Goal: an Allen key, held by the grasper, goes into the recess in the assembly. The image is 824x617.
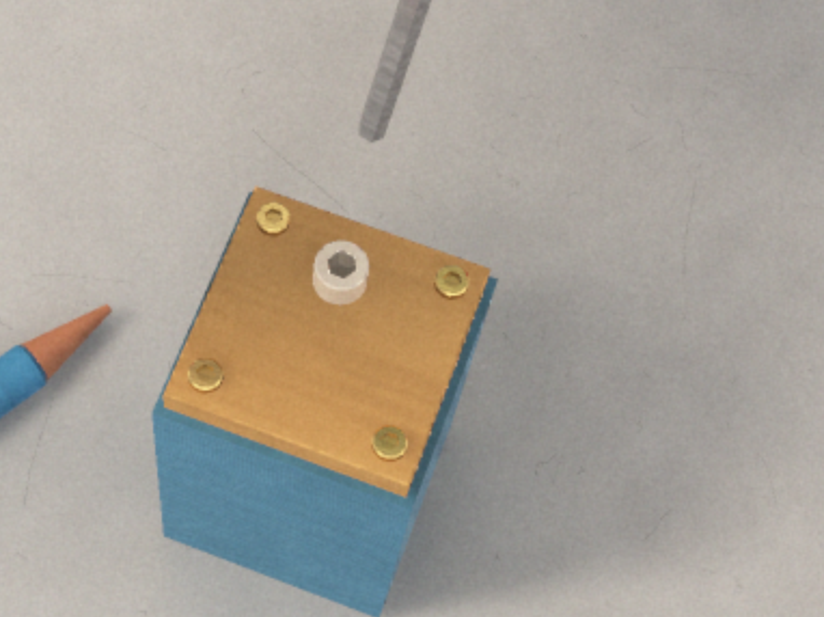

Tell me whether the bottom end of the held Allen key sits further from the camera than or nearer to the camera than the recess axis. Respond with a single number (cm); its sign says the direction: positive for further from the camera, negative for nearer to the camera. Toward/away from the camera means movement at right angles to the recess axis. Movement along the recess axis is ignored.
+0.4
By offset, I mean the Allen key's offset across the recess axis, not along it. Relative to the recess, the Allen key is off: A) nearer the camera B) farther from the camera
B
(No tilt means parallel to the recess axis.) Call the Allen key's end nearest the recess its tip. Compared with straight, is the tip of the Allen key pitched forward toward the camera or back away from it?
The tip is pitched forward toward the camera.
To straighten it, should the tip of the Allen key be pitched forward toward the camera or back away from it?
The tip should be pitched back away from the camera.
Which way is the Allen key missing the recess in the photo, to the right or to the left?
It's missing it to the right.
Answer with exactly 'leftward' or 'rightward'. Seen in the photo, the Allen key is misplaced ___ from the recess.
rightward
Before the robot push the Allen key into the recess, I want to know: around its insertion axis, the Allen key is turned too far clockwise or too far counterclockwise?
Too far clockwise
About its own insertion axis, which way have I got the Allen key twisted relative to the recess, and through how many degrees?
Clockwise, through 10.5 degrees.
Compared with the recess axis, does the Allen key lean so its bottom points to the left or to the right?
left
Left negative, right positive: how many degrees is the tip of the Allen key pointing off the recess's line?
-6.9°
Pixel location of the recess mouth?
x=341, y=264
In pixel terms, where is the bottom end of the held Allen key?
x=370, y=132
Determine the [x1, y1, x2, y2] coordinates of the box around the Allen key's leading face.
[358, 122, 383, 143]
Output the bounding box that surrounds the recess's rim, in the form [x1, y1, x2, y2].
[327, 251, 356, 277]
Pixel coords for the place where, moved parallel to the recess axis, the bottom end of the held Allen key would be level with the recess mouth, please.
x=353, y=246
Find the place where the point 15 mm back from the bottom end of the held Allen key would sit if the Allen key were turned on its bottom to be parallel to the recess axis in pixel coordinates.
x=378, y=80
